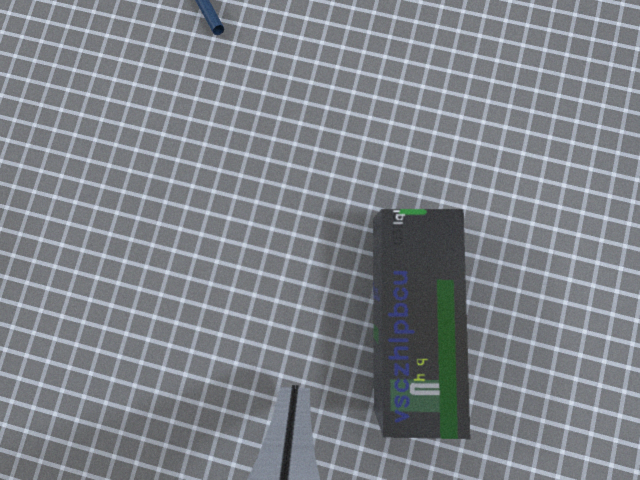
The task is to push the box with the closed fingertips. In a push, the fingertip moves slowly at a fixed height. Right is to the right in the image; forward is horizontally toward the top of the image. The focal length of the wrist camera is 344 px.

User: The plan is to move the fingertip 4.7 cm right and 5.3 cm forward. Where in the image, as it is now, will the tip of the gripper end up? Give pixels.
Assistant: (443, 232)

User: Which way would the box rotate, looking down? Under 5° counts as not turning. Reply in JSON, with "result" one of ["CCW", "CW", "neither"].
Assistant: {"result": "CW"}
